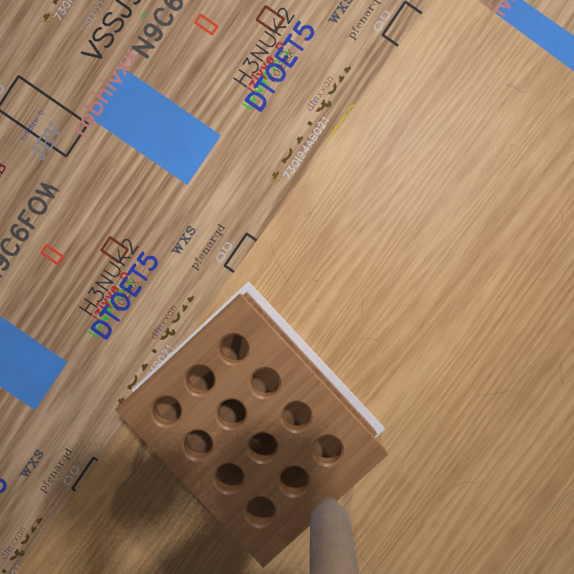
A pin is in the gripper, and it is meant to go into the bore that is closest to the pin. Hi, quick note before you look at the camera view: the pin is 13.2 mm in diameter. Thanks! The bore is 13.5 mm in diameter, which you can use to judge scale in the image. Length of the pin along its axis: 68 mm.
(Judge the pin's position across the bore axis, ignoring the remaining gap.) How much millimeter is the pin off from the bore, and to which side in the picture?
3.2 mm to the left
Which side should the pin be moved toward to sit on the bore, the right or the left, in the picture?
right
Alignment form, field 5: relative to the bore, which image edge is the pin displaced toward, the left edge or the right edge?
Left edge
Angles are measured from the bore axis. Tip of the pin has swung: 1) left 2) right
2
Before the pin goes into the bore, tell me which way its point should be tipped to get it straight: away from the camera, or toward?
Toward
